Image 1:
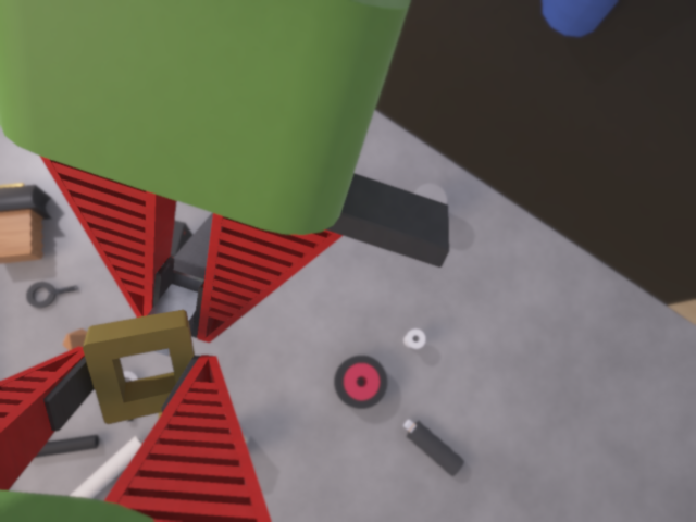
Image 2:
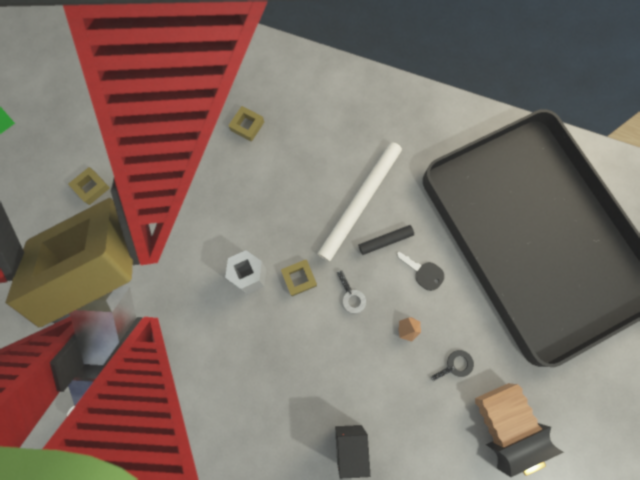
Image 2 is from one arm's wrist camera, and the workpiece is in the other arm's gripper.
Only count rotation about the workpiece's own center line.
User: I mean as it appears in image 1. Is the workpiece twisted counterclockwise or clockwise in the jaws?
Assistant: Counterclockwise
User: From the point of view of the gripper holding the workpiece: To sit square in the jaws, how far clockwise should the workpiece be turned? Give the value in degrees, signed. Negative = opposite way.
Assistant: 4
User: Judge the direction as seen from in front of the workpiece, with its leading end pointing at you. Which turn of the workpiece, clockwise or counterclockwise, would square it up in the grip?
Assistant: Counterclockwise
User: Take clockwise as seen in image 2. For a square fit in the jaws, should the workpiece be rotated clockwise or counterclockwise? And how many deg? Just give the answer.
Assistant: Clockwise, 4°
